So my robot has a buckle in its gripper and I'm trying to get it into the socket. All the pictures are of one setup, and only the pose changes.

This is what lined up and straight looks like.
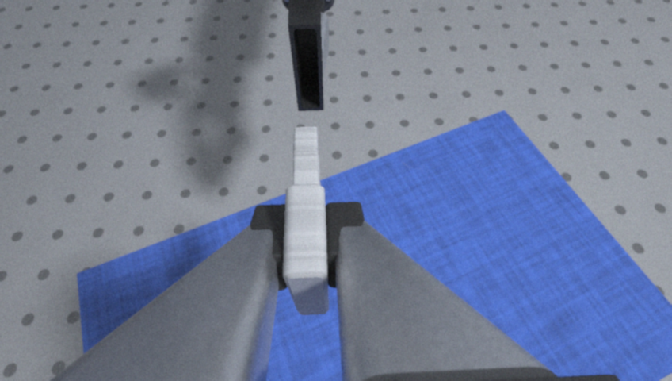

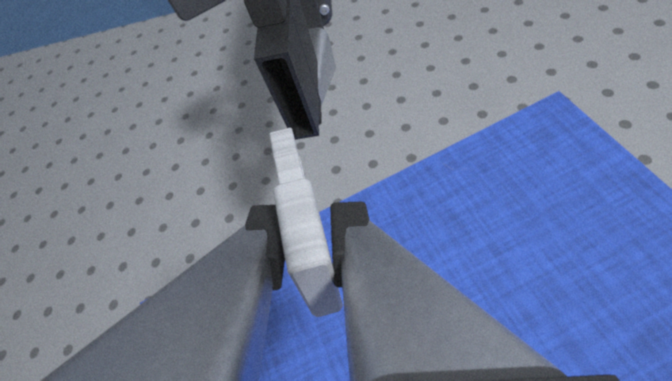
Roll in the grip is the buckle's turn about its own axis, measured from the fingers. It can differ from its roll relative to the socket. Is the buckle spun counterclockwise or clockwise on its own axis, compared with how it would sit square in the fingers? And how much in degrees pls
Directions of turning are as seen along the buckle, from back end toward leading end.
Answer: 6 degrees counterclockwise

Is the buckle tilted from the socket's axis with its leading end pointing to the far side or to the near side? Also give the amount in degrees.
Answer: 5 degrees to the far side

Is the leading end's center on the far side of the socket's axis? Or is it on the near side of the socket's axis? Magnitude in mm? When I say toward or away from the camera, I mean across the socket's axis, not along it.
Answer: 2.6 mm to the far side

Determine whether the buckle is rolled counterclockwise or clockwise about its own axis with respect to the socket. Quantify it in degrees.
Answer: 6 degrees clockwise

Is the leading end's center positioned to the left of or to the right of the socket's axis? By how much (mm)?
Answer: 0.8 mm right
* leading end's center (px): (291,164)
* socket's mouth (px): (290,102)
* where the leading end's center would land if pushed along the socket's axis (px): (292,107)
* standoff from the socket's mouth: 24.5 mm

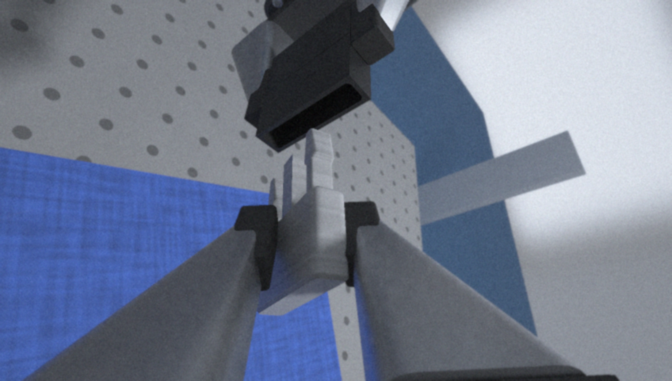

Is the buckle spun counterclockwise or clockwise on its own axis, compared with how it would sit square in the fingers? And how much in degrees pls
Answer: 29 degrees clockwise

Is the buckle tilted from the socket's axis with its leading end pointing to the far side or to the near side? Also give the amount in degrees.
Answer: 5 degrees to the near side

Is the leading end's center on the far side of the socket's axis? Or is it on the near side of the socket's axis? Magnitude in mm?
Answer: 7.9 mm to the far side

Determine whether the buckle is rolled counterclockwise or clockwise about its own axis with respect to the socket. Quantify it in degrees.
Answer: 21 degrees counterclockwise

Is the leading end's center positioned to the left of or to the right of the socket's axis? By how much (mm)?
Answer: 2.1 mm left
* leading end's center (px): (297,160)
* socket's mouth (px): (309,119)
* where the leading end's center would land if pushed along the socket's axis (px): (300,135)
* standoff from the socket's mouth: 11.1 mm

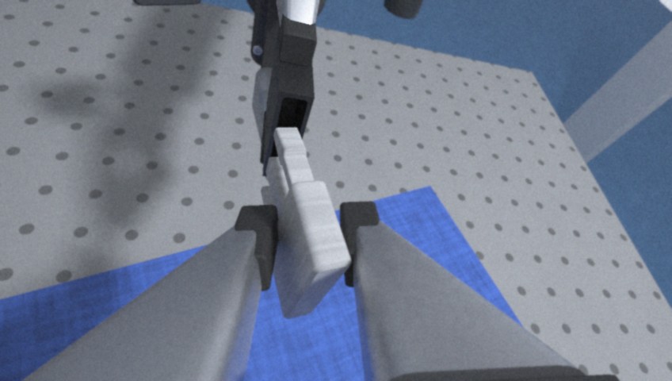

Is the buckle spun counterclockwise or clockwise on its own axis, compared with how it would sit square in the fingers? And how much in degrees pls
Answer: 17 degrees clockwise

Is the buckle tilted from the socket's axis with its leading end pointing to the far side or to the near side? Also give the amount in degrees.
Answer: 5 degrees to the near side

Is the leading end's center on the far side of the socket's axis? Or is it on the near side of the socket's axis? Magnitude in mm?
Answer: 1.8 mm to the near side

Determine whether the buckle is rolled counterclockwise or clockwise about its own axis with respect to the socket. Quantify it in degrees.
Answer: 0 degrees

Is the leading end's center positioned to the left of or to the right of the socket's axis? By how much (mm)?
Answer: 2.5 mm left
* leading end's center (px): (277,163)
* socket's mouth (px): (285,141)
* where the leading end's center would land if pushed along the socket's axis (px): (278,137)
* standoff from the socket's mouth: 11.3 mm

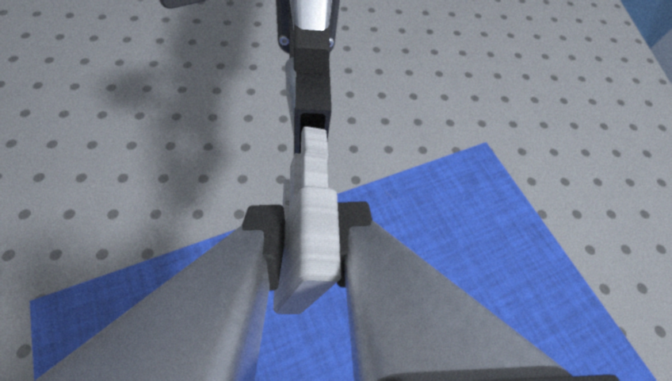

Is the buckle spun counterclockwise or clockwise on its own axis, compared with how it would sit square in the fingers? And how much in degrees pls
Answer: 17 degrees clockwise

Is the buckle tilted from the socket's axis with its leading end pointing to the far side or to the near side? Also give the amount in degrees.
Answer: 0 degrees

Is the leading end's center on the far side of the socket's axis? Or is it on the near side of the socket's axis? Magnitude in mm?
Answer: 6.4 mm to the near side

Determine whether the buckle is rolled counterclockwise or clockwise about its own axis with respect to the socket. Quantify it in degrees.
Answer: 12 degrees clockwise

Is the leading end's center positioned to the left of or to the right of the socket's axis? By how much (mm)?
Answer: 2.7 mm left
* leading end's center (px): (302,159)
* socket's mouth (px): (310,149)
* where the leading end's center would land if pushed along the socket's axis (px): (302,137)
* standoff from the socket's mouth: 8.6 mm

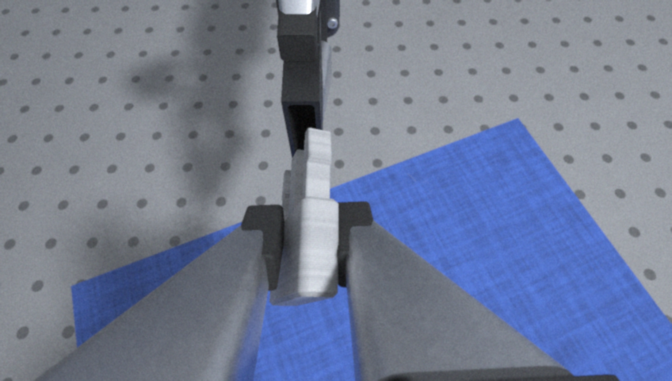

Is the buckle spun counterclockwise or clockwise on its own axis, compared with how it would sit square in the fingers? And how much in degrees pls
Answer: 19 degrees clockwise

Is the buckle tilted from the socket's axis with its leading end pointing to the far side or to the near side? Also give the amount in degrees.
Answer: 5 degrees to the near side

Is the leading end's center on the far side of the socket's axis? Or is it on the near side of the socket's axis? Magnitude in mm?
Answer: 3.8 mm to the near side

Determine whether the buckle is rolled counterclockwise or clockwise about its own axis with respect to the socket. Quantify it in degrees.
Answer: 19 degrees clockwise

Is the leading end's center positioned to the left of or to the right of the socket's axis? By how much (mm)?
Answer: 0.1 mm left
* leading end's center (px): (304,155)
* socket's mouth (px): (305,141)
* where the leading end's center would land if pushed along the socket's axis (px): (305,135)
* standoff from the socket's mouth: 7.5 mm

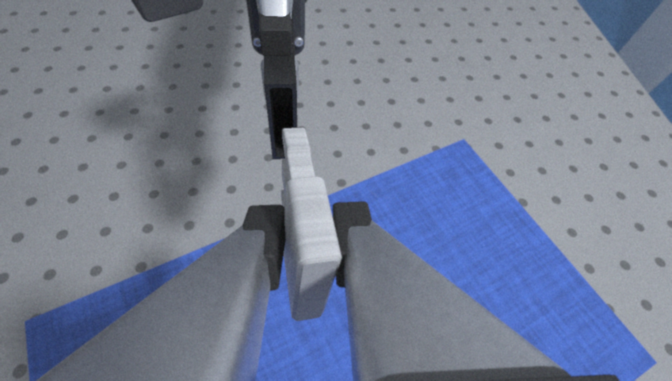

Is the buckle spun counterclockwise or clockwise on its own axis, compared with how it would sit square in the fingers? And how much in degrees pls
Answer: 8 degrees clockwise

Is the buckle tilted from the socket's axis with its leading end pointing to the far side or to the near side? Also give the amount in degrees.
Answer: 3 degrees to the far side

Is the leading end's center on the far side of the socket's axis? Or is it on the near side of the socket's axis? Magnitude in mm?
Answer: 8.6 mm to the near side

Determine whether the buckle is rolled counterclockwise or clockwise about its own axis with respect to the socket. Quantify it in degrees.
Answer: 4 degrees clockwise

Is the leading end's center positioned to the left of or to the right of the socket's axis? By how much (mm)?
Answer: 2.2 mm right
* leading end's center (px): (291,165)
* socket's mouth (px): (283,126)
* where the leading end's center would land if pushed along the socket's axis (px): (288,109)
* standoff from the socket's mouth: 25.1 mm

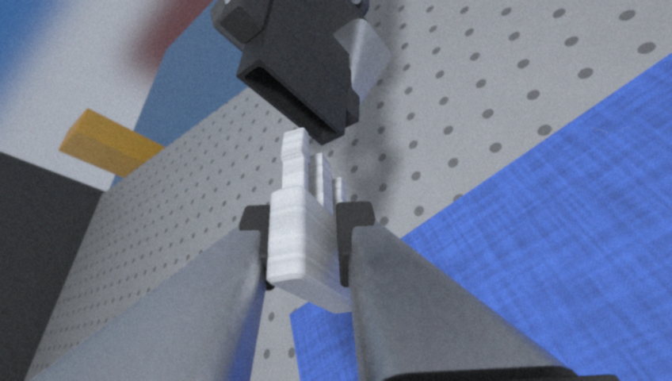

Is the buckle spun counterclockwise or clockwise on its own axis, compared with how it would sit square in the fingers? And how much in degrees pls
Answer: 23 degrees counterclockwise

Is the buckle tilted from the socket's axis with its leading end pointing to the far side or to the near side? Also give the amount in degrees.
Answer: 0 degrees

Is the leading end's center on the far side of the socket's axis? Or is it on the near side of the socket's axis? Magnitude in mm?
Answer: 4.3 mm to the far side

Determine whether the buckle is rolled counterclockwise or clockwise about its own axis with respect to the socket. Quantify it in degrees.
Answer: 16 degrees clockwise

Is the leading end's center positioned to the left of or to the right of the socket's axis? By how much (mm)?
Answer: 9.2 mm right
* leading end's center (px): (317,160)
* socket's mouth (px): (294,108)
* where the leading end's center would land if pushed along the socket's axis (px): (321,121)
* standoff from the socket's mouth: 16.4 mm
